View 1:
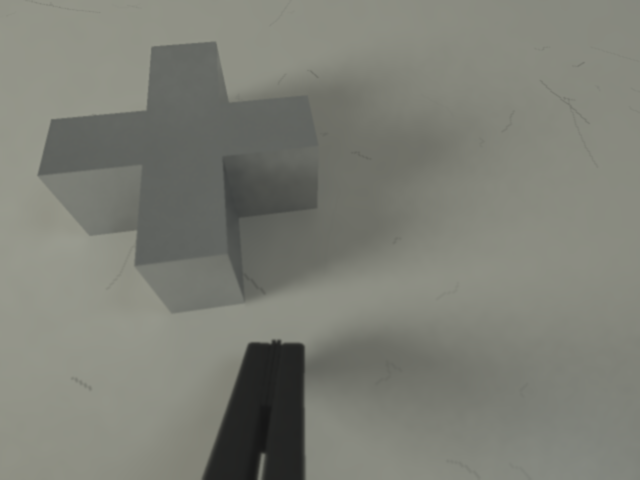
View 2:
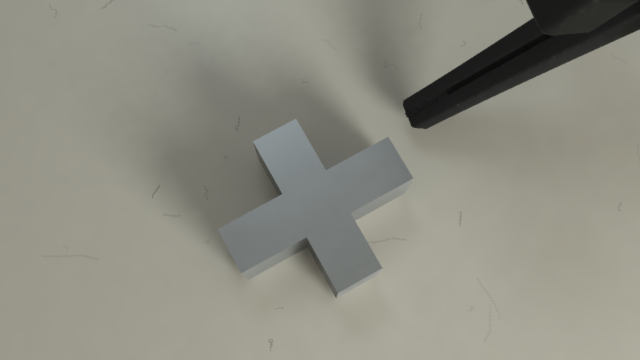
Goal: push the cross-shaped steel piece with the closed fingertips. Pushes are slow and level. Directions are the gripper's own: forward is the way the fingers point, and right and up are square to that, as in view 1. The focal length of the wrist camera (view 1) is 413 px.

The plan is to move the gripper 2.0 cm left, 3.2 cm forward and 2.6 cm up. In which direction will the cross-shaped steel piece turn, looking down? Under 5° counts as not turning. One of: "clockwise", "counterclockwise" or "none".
none

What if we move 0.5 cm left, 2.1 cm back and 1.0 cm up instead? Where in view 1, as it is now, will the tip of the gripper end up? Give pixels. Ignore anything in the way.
(246, 380)

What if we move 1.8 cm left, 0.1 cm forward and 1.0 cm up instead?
(209, 327)
